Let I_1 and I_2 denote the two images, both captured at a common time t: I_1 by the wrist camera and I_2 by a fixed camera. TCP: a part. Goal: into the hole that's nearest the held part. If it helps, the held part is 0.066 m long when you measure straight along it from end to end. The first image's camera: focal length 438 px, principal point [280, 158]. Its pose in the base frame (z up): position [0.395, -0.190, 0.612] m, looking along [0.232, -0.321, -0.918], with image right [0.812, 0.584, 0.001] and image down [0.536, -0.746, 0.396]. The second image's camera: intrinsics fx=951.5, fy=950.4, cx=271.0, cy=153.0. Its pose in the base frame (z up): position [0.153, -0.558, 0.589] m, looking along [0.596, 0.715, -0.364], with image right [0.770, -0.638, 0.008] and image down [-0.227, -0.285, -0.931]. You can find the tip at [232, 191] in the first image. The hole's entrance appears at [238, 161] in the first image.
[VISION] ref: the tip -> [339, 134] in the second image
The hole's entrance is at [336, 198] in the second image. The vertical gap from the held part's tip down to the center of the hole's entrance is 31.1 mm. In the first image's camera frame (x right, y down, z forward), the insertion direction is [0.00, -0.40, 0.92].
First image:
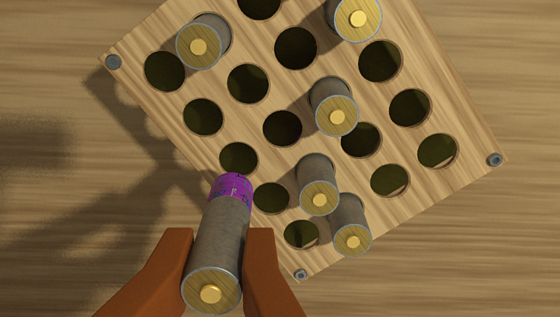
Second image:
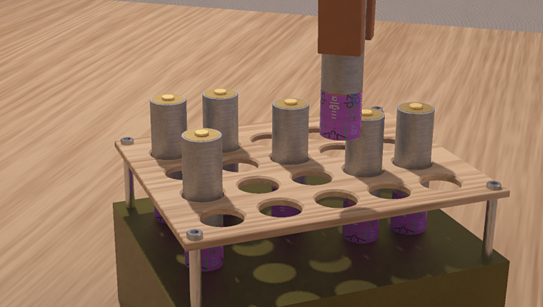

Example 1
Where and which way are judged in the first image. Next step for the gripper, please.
It's lined up and straight, so slide it straight in.

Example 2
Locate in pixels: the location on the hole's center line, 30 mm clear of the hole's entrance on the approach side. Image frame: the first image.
[232, 188]

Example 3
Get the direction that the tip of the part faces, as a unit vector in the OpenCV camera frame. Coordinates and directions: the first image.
[0.00, -0.40, 0.92]

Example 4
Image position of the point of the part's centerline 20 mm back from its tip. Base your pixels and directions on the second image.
[341, 91]

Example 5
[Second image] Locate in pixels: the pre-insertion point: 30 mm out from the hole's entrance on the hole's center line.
[338, 136]

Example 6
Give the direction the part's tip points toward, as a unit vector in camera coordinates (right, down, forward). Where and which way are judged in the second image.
[-0.01, 0.93, 0.36]

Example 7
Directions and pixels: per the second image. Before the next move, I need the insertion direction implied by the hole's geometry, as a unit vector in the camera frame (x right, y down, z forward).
[-0.01, 0.93, 0.36]

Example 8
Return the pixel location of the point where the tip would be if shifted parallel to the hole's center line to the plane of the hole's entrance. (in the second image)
[337, 198]

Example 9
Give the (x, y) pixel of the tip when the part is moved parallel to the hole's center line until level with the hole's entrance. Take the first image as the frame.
[238, 162]
